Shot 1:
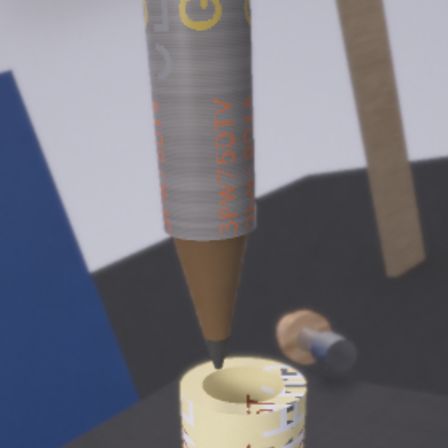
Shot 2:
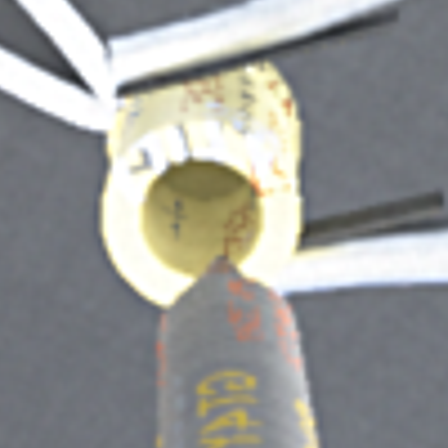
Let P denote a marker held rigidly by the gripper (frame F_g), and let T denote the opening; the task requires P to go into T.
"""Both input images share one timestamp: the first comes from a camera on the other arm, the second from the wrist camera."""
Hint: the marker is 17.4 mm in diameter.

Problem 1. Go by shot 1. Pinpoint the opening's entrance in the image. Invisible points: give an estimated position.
[243, 384]

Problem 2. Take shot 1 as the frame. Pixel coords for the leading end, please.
[218, 367]

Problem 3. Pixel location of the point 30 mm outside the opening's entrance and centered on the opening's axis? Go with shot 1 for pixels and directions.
[243, 245]

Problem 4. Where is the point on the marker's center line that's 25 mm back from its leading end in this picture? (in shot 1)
[211, 250]

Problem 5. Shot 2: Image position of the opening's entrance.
[201, 218]

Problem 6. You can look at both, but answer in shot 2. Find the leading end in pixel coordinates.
[220, 260]

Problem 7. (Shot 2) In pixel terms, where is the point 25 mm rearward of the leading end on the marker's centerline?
[226, 324]

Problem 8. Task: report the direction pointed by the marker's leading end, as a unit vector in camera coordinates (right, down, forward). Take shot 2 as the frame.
[-0.05, -0.46, 0.89]

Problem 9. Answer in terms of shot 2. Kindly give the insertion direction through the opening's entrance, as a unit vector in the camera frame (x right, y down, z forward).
[-0.02, -0.43, 0.90]

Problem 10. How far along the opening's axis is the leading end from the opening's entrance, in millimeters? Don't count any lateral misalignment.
4.6 mm

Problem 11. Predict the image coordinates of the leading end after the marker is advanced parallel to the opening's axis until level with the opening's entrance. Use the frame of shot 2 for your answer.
[220, 250]

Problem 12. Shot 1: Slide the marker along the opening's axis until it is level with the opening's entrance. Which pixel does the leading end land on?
[218, 386]

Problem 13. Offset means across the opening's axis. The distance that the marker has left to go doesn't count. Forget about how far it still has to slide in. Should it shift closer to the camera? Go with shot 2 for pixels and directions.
Yes

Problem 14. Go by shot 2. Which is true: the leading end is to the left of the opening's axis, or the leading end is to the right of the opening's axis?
right

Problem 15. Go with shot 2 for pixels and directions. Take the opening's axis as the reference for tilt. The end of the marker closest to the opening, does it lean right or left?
It leans left.

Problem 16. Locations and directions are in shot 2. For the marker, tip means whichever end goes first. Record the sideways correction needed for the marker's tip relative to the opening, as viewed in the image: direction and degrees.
Right, 2°

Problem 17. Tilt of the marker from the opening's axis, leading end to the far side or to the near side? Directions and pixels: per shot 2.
near side
